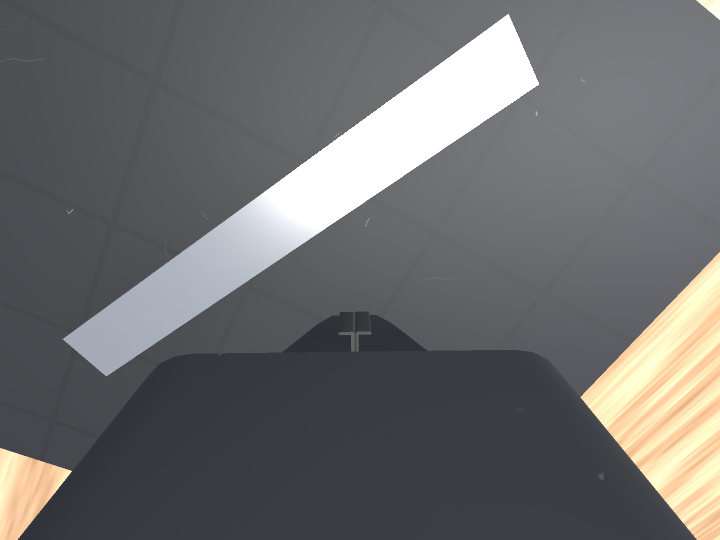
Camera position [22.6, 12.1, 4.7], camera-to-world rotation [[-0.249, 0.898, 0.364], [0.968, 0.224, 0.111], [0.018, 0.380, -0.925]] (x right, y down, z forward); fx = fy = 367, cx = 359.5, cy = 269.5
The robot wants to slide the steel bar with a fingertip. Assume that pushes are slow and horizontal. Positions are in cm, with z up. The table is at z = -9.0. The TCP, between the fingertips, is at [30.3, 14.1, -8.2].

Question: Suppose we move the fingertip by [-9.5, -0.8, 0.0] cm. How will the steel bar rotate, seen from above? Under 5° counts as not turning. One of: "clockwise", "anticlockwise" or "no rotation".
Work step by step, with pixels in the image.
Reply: The push goes from [354, 330] to [405, 70].
In the image, it goes mostly up.
The center of mass is at [275, 221].
The push's line passes right of the center of mass.
Pushing up, right of the center of mass, turns it counterclockwise.
Answer: anticlockwise

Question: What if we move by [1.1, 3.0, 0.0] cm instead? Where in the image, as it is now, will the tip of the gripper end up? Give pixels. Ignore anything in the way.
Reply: [415, 366]

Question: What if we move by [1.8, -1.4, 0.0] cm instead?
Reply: [312, 358]

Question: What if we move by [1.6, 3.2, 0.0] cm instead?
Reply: [417, 375]
